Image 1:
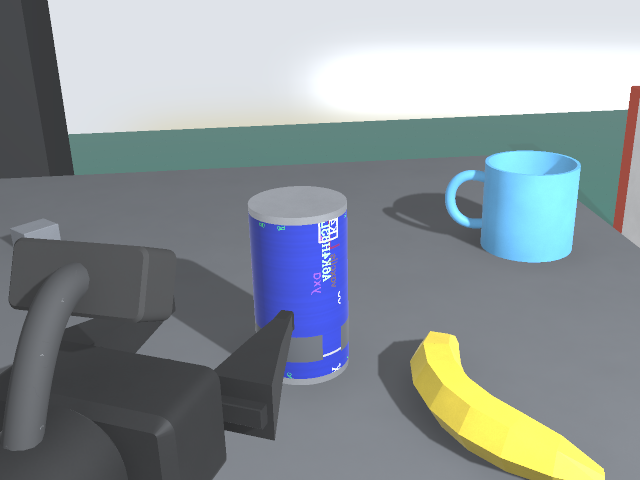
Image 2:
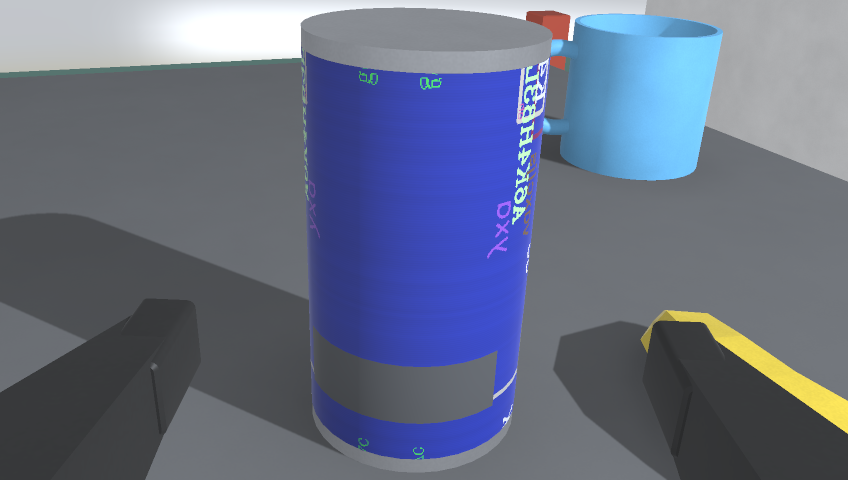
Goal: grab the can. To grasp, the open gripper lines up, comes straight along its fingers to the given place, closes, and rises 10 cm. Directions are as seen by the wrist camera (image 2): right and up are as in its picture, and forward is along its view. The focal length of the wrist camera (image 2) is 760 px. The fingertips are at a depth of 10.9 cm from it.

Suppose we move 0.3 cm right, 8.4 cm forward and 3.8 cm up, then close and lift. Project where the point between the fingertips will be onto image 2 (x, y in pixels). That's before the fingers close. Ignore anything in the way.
[434, 146]

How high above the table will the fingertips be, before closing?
9.6 cm

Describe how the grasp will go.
It slips out as the fingers close.
